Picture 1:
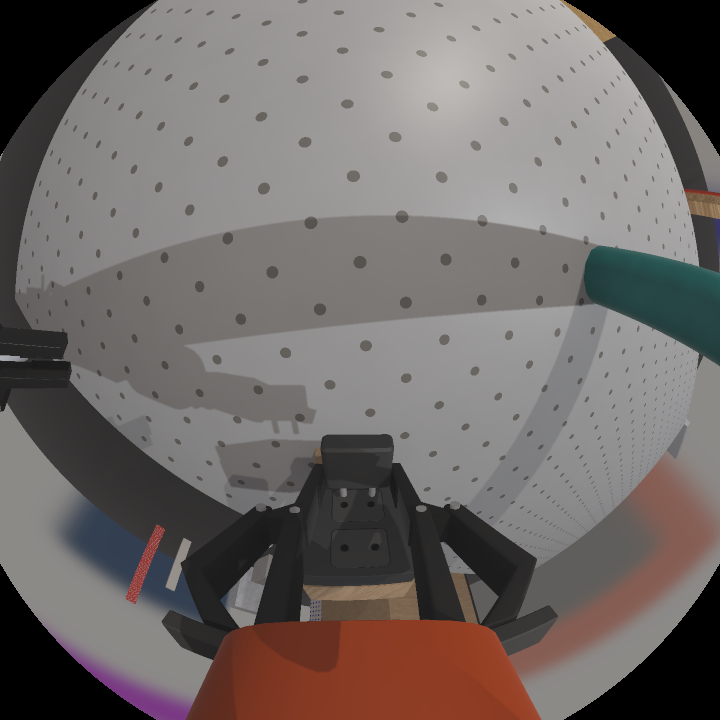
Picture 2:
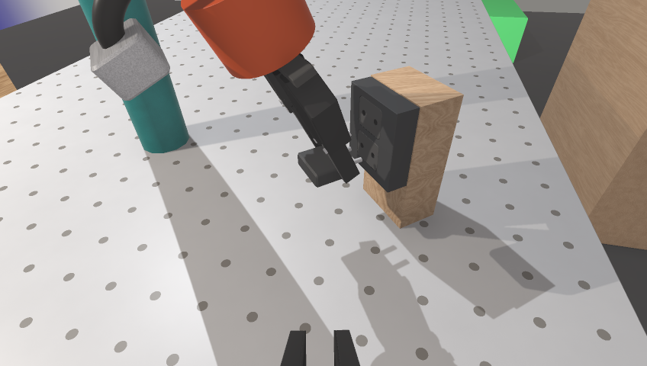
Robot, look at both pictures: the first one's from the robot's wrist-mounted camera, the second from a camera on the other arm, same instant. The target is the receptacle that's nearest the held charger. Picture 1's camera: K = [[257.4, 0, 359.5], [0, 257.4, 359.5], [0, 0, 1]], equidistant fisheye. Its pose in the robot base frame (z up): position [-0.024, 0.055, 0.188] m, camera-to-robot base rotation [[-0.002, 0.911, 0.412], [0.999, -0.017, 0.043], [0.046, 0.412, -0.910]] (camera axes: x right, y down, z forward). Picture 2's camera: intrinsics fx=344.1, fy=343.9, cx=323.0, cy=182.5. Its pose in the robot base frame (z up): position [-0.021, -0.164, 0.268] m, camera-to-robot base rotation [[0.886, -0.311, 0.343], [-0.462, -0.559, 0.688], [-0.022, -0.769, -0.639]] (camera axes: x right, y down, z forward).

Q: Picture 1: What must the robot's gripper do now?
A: It's lined up and straight, so guide it straight in.
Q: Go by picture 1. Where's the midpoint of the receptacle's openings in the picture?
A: [357, 504]
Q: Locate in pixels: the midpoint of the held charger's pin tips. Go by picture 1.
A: [357, 495]
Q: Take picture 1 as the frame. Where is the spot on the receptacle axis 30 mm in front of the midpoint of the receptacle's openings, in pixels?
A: [358, 479]
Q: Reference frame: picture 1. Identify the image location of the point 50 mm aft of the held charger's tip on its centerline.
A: [357, 442]
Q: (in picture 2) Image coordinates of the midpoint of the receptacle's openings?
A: [367, 150]
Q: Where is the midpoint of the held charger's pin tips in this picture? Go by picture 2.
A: [356, 153]
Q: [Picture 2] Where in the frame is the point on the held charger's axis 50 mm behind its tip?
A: [307, 169]
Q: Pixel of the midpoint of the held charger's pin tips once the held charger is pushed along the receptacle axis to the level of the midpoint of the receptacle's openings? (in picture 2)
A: [367, 150]
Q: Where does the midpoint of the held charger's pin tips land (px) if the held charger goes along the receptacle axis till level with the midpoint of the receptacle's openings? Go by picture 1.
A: [357, 504]
